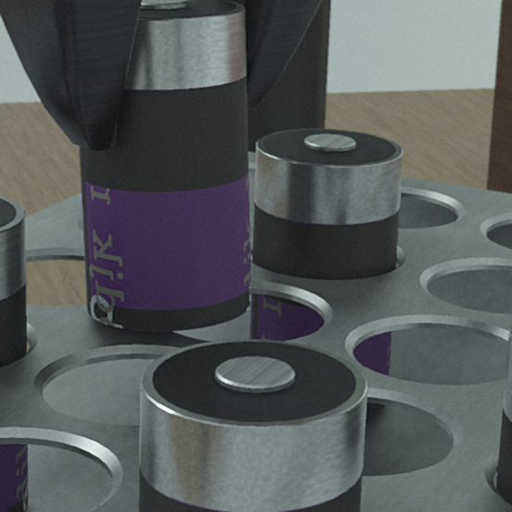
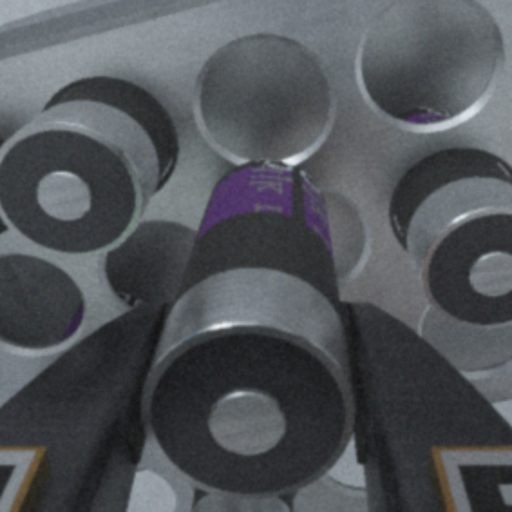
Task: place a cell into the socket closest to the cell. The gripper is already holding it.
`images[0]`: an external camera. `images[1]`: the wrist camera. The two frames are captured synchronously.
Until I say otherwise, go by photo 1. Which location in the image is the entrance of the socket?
(242, 310)

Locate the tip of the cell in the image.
(170, 306)

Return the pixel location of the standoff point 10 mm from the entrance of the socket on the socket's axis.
(243, 264)

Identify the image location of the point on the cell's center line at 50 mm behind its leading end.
(161, 62)

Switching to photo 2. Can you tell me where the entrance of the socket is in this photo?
(305, 243)

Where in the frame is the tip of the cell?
(266, 214)

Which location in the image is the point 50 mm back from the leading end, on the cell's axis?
(253, 359)

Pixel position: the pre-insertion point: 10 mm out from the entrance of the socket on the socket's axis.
(307, 267)

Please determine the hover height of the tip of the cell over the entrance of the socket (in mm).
1 mm

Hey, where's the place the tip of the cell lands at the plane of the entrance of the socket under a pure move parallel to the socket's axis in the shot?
(266, 212)

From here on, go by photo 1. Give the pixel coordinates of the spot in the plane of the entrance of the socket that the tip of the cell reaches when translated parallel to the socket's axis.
(169, 311)

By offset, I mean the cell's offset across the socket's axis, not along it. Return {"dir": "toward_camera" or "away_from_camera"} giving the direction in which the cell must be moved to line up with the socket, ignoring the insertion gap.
{"dir": "away_from_camera"}

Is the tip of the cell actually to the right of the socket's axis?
no

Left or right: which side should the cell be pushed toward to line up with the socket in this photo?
right

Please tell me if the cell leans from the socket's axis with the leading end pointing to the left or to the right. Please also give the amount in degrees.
right, 3 deg

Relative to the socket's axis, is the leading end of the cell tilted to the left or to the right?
right

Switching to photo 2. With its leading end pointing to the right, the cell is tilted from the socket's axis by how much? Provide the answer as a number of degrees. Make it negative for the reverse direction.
0
